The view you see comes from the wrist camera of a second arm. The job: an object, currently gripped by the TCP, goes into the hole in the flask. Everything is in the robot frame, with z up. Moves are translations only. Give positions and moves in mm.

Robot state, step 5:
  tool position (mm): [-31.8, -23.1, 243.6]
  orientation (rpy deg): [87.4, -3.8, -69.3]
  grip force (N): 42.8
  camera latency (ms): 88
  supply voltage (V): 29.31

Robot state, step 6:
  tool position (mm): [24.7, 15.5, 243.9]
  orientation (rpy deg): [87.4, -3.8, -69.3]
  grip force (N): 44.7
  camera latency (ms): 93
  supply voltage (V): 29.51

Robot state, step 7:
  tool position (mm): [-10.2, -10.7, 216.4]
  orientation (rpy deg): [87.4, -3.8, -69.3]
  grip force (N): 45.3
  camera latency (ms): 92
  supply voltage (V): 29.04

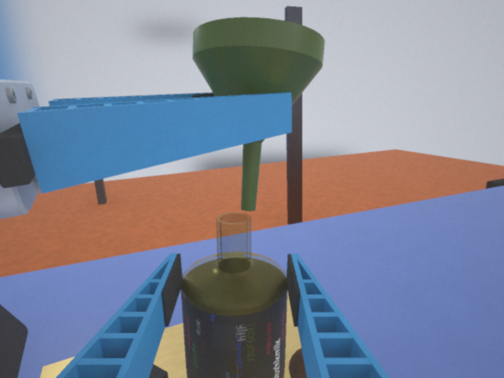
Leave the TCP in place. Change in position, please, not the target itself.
[0.0, 0.0, 0.0]
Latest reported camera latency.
92 ms
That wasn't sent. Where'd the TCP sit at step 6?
[24.7, 15.5, 243.9]
